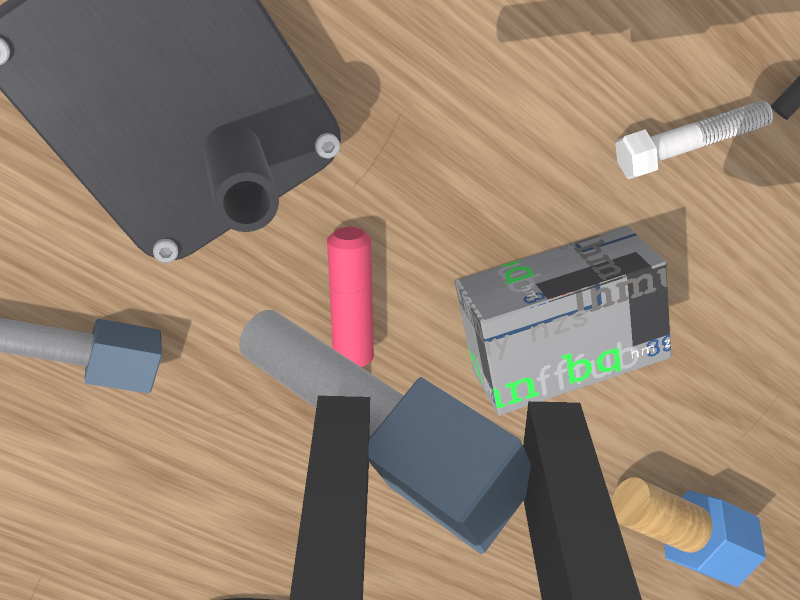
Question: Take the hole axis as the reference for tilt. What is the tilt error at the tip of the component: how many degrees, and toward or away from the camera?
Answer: 11° toward the camera
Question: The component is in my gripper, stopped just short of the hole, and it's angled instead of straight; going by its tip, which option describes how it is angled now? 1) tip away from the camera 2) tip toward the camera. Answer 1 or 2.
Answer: 2
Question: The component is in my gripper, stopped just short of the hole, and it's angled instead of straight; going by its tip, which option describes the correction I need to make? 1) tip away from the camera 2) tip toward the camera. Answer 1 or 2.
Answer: 1
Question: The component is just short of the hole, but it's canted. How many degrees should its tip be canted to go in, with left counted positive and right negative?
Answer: -31°
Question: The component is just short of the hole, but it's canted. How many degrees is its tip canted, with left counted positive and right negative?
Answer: +31°
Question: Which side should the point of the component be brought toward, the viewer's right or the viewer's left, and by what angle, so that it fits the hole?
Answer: The viewer's right, 31°
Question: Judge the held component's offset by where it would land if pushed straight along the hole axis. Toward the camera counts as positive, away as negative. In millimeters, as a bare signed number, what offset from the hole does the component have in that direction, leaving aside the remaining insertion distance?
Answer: 3
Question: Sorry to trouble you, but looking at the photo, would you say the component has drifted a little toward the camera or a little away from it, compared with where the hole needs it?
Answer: toward
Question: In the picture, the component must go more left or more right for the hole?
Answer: More right
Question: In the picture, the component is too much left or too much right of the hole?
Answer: Too much left
